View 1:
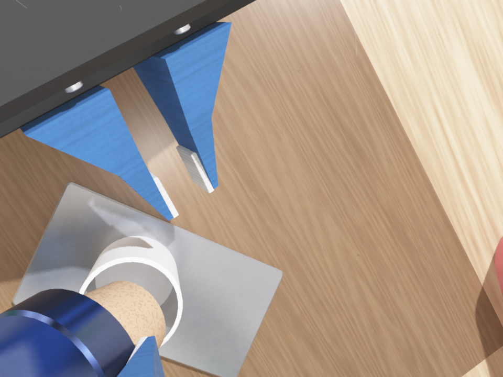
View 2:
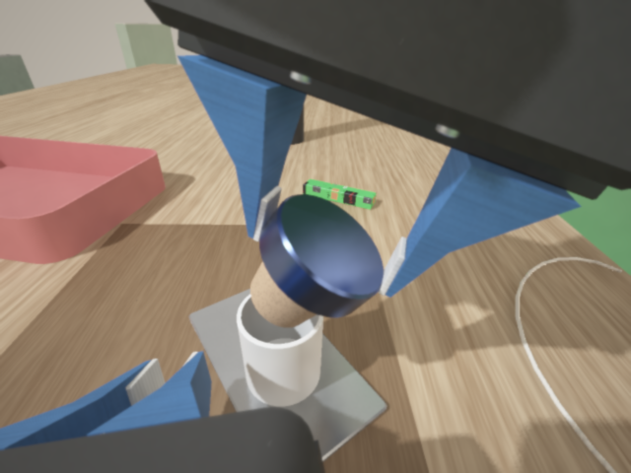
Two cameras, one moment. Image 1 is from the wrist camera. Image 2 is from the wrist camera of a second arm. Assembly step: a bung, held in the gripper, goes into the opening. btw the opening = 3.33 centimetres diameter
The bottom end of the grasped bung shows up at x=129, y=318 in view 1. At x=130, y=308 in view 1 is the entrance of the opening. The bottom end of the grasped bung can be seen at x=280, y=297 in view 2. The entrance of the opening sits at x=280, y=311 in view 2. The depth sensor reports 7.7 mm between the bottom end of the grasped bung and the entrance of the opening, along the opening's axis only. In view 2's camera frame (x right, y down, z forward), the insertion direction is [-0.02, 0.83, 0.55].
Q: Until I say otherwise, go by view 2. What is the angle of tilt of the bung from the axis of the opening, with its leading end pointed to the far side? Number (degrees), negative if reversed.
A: 13
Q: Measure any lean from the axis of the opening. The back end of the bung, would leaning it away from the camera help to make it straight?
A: Yes
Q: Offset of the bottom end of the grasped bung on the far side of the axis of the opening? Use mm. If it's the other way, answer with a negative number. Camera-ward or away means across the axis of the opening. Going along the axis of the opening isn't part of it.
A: 0.9
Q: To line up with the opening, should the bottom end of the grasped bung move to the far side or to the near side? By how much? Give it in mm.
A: 0.9 mm to the near side
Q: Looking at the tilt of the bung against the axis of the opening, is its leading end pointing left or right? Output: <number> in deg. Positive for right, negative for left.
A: -31
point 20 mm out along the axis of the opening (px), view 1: x=126, y=330
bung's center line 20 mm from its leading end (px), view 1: x=89, y=352
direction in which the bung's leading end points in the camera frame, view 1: [0.34, -0.22, 0.91]
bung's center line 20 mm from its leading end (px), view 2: x=306, y=270
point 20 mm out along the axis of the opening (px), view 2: x=278, y=275
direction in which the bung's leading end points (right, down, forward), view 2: [-0.55, 0.62, 0.56]
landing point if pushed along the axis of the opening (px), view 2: x=281, y=310
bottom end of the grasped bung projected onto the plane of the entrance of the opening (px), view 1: x=131, y=310
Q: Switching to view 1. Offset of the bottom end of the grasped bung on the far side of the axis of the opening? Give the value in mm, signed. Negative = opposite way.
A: 0.9
